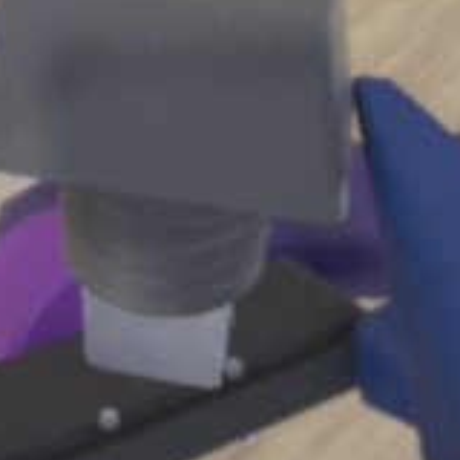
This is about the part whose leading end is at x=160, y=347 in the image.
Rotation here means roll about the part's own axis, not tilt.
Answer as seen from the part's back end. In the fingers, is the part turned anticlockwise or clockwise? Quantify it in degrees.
clockwise, 11 deg

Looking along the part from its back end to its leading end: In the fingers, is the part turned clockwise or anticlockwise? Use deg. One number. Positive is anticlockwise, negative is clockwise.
-11

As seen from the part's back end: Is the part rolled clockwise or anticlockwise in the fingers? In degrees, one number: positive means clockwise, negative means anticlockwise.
+11

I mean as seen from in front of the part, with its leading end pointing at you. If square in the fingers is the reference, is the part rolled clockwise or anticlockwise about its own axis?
anticlockwise
